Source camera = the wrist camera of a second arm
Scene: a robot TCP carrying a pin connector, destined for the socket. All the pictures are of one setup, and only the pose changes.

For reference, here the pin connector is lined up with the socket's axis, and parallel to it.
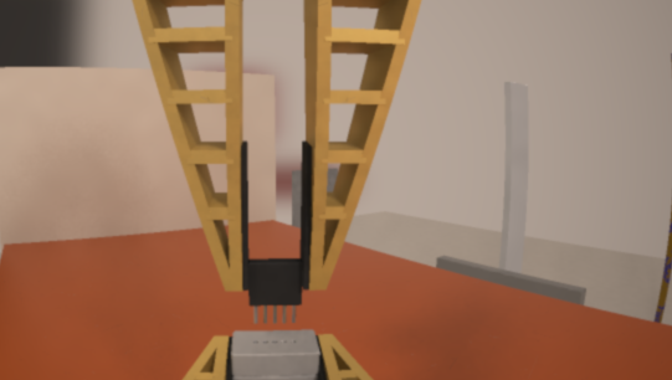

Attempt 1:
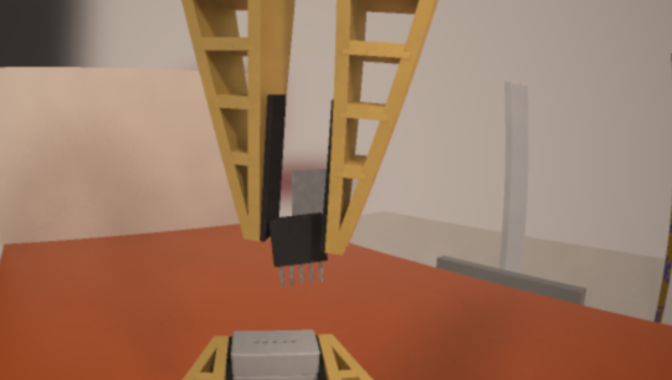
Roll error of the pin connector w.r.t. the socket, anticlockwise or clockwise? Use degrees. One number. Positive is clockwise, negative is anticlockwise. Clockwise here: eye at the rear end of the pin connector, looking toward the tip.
-1
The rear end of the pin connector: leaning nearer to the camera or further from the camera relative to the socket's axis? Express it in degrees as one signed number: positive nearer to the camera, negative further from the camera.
-4

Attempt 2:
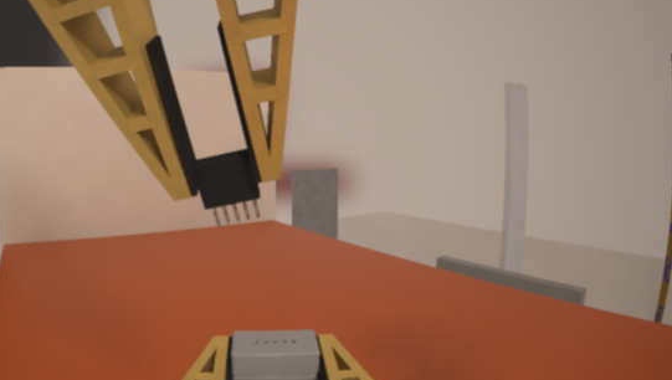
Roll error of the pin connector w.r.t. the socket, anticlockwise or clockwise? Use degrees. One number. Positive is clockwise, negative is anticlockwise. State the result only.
0
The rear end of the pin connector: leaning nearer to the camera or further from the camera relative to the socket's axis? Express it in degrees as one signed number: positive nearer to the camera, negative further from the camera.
17

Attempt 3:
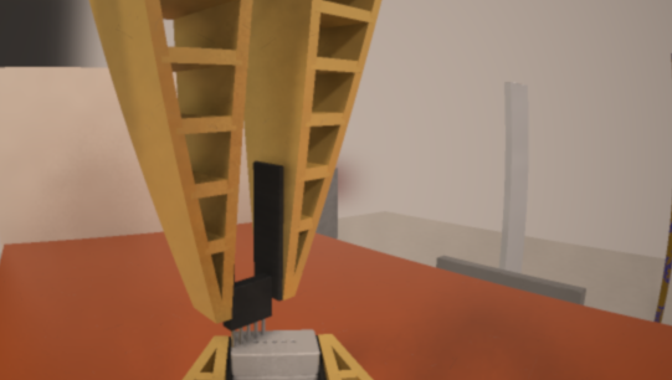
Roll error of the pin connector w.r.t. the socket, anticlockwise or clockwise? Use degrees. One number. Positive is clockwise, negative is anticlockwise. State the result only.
-38
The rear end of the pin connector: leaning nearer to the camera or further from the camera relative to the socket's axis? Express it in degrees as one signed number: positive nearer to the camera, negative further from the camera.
0

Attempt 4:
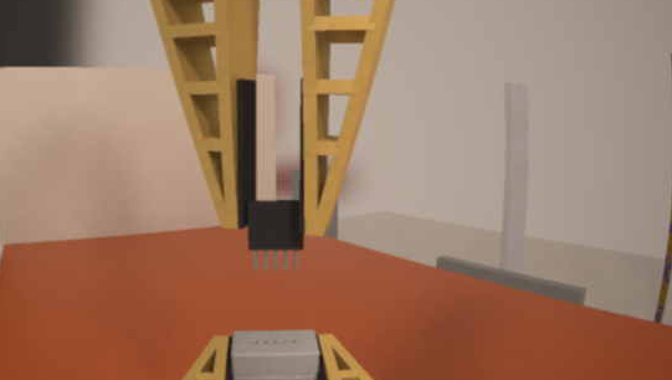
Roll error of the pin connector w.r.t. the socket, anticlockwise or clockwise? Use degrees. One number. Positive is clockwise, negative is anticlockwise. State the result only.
0
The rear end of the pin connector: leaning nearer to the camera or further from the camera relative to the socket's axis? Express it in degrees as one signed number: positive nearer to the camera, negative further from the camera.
0

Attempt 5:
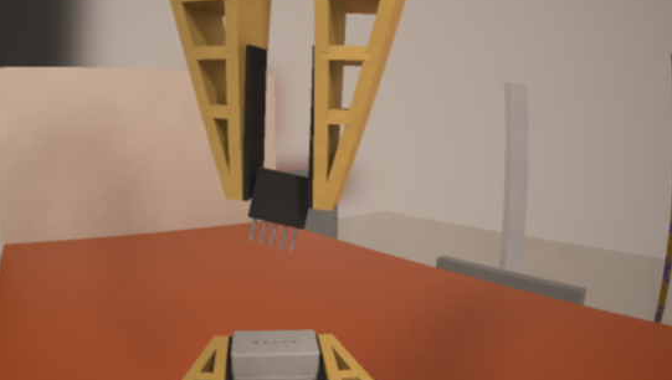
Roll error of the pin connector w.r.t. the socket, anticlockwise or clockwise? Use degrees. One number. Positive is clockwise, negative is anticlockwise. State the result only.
7
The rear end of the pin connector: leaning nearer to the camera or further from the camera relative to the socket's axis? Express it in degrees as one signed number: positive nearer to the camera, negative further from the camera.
-5

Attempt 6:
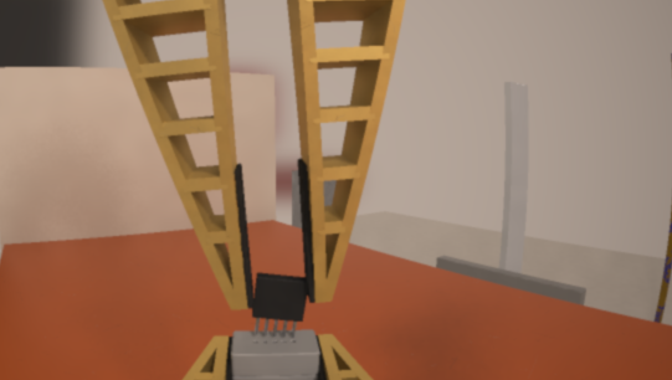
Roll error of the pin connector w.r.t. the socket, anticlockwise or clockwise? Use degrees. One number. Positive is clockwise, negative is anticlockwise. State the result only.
1
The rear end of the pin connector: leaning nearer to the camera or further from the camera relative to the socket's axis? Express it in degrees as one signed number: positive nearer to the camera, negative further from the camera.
0
